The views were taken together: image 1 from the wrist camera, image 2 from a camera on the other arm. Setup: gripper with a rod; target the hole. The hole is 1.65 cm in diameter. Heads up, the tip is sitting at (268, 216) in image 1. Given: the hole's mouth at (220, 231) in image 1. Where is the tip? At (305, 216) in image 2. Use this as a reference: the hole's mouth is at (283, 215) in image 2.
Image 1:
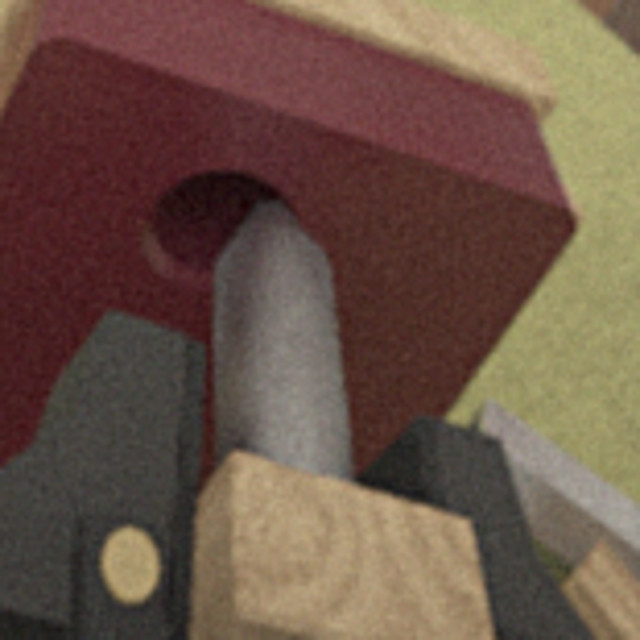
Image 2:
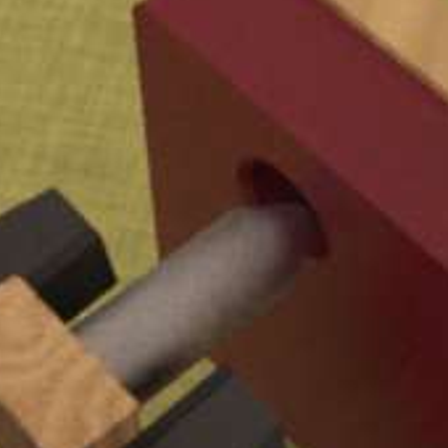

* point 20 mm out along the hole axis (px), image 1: (224, 394)
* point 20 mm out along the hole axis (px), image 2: (170, 298)
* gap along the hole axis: 0.1 mm
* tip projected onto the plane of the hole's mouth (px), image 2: (305, 216)
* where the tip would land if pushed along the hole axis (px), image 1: (268, 215)

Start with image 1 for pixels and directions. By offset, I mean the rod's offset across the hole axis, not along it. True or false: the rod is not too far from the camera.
True

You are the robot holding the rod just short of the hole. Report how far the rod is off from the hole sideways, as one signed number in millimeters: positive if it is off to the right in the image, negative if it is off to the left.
+6.0 mm

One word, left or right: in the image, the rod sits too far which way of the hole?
right

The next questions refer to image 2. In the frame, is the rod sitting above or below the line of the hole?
Below
